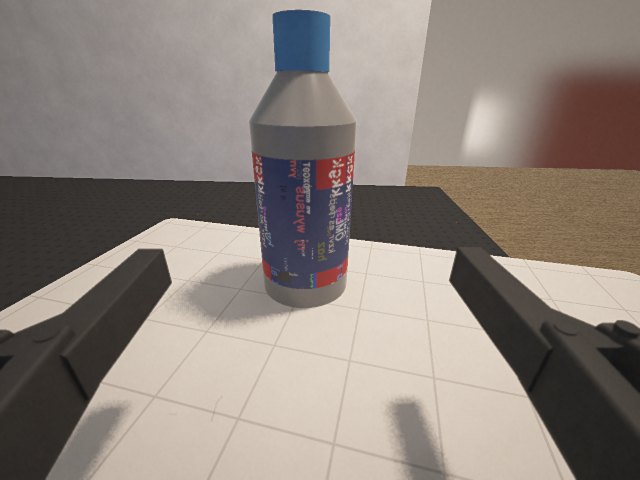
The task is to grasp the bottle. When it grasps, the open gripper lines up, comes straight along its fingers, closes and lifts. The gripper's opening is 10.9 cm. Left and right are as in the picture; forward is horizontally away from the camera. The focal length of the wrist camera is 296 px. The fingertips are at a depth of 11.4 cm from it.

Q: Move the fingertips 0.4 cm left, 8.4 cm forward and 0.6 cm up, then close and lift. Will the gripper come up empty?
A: No.

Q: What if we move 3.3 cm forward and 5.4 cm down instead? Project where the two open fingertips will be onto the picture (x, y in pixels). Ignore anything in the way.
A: (216, 315) and (409, 313)

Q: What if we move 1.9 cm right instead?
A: (218, 267) and (501, 265)
